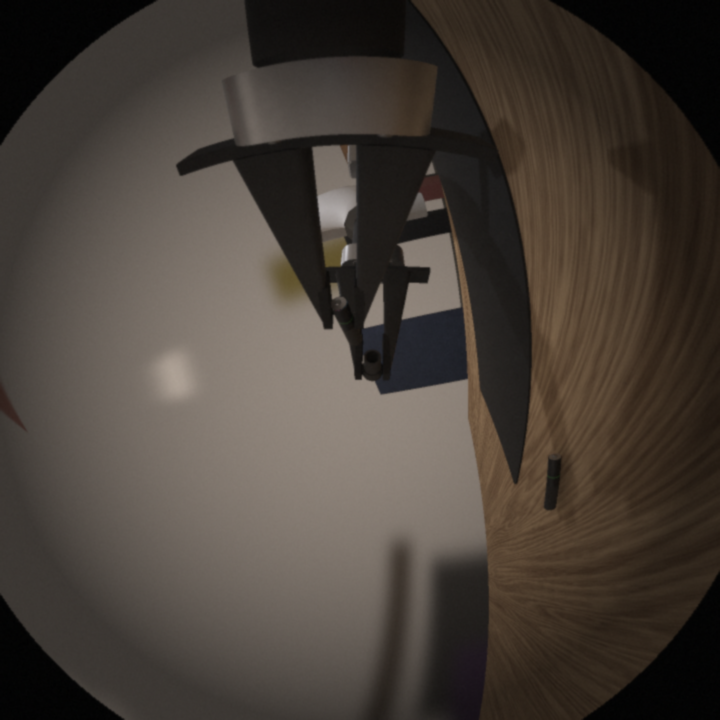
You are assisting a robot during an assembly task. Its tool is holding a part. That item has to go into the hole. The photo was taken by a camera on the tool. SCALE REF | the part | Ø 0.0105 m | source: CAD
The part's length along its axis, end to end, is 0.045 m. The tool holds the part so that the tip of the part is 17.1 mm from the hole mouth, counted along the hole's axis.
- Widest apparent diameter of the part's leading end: 14 px
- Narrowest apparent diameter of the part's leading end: 12 px
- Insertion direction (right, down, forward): [0.06, 0.50, 0.86]
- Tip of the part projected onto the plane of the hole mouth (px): (356, 353)
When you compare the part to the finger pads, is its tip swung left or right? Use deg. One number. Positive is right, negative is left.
12
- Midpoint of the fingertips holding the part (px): (343, 320)
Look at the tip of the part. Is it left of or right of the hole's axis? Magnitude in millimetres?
Left, 12.0 mm
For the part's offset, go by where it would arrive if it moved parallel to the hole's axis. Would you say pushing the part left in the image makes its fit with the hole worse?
Yes
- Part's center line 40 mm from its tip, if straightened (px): (351, 300)
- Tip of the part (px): (355, 339)
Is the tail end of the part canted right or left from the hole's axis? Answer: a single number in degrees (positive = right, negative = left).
-10
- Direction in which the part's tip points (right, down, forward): [0.23, 0.38, 0.90]
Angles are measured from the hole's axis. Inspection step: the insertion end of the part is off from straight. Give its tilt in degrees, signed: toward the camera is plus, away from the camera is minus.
-7°
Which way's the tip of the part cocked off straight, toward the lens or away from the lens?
Away
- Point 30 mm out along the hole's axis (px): (372, 332)
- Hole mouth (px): (372, 356)
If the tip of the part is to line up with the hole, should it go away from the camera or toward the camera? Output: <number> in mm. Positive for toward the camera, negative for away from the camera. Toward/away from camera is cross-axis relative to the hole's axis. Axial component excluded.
4.2
